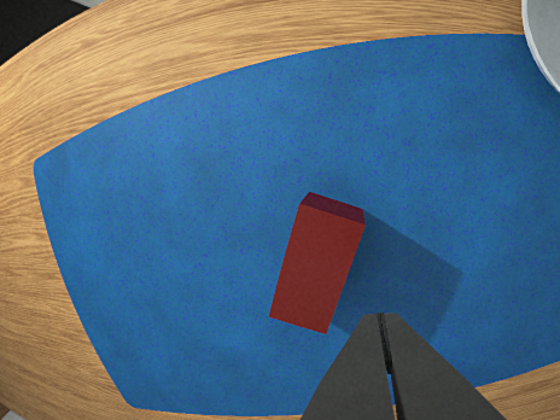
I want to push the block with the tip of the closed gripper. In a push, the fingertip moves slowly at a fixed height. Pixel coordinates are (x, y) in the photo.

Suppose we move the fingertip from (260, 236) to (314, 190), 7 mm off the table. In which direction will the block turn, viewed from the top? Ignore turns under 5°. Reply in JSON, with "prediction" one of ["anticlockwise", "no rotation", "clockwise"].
{"prediction": "clockwise"}
